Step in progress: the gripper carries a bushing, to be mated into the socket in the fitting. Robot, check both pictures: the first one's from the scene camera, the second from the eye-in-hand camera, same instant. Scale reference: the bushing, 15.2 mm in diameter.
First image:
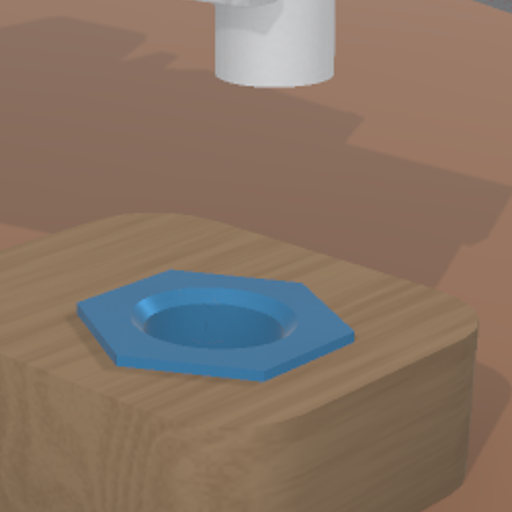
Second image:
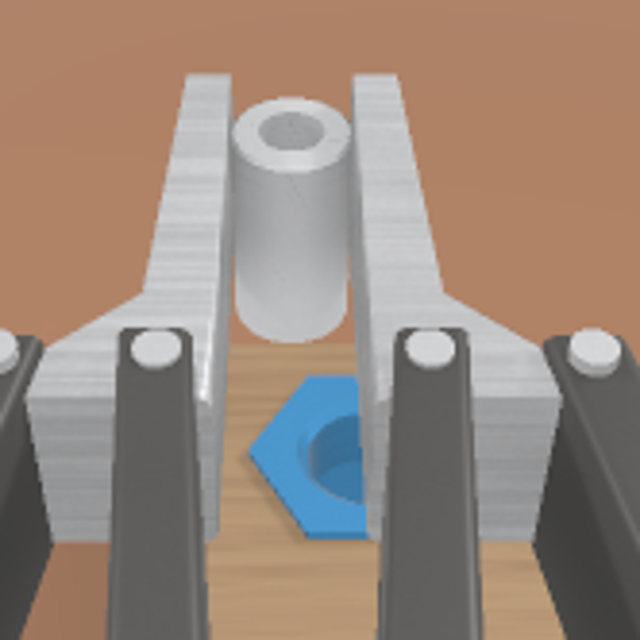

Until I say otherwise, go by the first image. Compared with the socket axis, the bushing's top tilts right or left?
Left
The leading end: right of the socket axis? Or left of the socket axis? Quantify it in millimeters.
Right, 6.2 mm
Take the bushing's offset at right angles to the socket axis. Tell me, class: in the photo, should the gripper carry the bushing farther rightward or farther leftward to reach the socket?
It should carry it farther leftward.
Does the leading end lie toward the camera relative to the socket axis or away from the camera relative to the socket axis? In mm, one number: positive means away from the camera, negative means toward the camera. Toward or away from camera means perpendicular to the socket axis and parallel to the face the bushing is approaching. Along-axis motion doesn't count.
9.1
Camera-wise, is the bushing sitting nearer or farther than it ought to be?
farther
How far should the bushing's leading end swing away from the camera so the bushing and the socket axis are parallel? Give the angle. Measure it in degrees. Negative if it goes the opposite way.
1
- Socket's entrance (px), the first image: (214, 317)
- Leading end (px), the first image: (274, 73)
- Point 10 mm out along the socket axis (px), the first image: (217, 242)
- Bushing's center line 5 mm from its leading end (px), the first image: (274, 34)
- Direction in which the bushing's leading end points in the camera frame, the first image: [0.00, 0.96, 0.28]
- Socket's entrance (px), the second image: (367, 449)
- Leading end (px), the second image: (291, 303)
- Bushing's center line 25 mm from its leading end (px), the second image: (291, 157)
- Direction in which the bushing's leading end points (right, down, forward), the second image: [0.00, 0.78, 0.62]
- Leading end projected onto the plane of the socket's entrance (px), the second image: (294, 454)
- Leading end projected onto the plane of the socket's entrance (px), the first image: (263, 293)
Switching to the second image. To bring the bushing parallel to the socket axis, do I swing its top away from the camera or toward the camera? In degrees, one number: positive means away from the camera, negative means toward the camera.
3
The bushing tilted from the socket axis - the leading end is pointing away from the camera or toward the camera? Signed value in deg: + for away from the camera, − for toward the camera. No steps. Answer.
3
